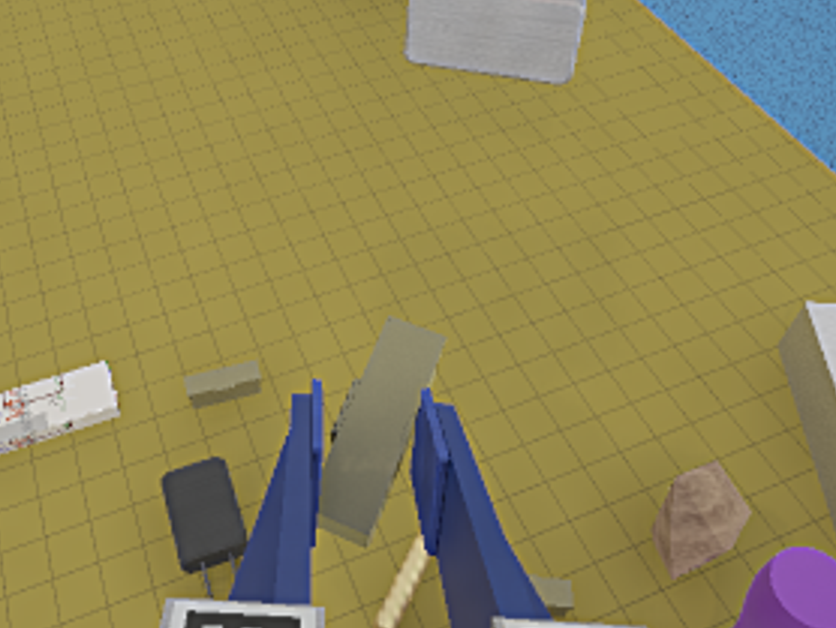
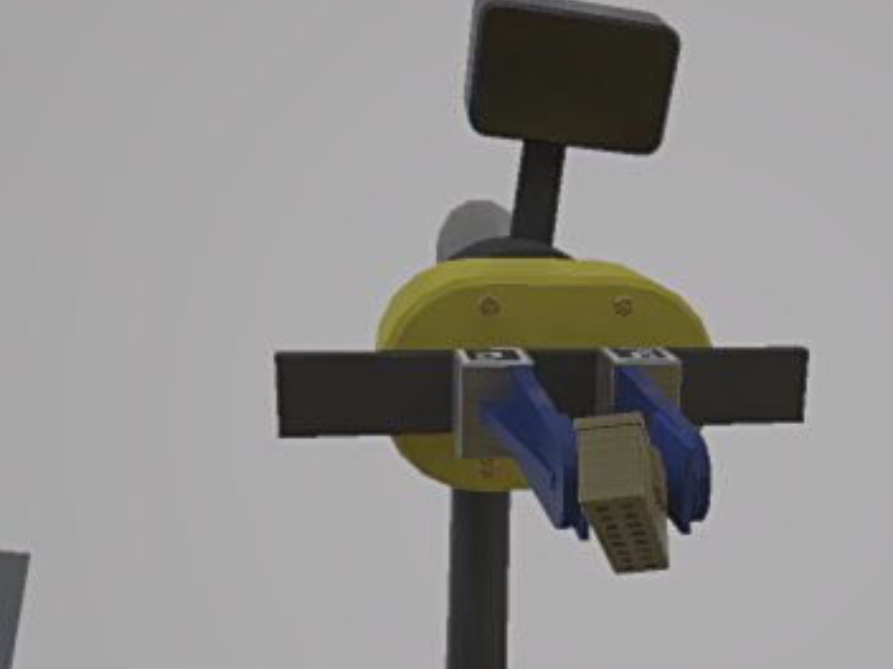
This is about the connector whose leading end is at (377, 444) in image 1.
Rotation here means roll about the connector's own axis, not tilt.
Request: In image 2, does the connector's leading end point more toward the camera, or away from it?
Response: toward

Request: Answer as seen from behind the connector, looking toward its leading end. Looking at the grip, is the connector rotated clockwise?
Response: yes

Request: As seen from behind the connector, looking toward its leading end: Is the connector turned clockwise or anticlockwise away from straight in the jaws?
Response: clockwise

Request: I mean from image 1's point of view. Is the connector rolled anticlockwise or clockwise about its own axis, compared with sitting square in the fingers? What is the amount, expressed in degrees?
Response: clockwise, 20.6°
